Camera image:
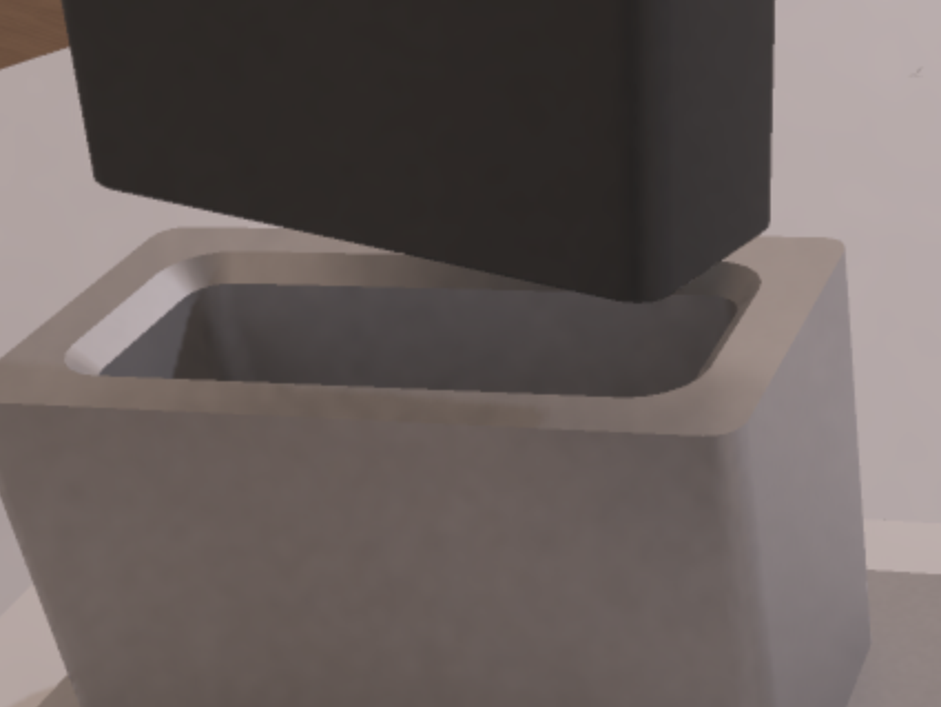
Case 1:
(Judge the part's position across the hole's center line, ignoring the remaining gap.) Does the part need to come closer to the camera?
No.

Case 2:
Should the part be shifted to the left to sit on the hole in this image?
Yes

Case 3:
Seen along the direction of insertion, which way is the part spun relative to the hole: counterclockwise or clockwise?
It's spun clockwise.

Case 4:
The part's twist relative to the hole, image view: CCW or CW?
CW

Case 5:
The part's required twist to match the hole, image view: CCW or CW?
CCW

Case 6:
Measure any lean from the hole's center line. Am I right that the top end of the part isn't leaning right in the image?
No

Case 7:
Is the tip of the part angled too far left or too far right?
Too far left
